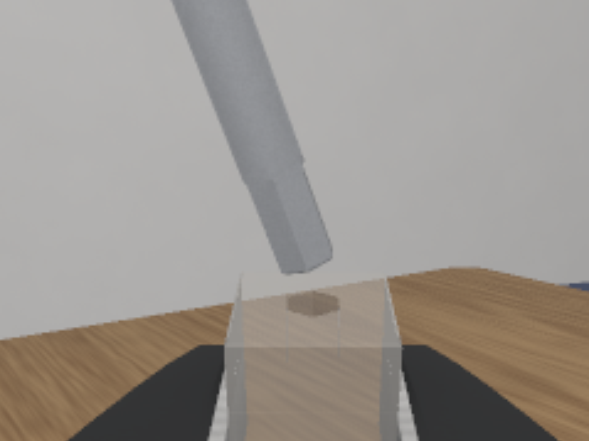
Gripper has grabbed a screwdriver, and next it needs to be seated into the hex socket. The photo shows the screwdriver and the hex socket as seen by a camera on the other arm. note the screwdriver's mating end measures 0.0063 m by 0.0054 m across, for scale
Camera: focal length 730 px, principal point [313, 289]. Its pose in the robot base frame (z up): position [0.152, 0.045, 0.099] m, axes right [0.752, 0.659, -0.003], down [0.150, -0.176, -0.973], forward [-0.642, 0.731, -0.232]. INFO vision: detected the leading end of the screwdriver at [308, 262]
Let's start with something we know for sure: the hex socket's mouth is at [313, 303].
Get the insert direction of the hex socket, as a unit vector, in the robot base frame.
[-0.13, 0.14, -0.98]
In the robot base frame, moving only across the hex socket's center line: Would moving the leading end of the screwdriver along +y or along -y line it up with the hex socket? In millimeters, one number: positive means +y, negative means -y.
+7
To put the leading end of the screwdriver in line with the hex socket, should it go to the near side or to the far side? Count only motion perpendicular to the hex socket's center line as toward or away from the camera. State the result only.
Far side
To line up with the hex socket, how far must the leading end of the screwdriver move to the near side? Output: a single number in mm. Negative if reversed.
-9
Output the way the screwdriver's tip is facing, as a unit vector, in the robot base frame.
[0.14, 0.34, -0.93]
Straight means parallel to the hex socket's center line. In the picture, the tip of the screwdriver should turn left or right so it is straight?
left
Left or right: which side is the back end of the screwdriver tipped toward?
Left
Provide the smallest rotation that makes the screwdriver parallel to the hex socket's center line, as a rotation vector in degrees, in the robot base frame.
[-12, 15, 4]
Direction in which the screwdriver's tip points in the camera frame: [0.33, 0.87, 0.37]
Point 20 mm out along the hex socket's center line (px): [313, 134]
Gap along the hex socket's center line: 9 mm
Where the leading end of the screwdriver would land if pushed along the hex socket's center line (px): [308, 340]
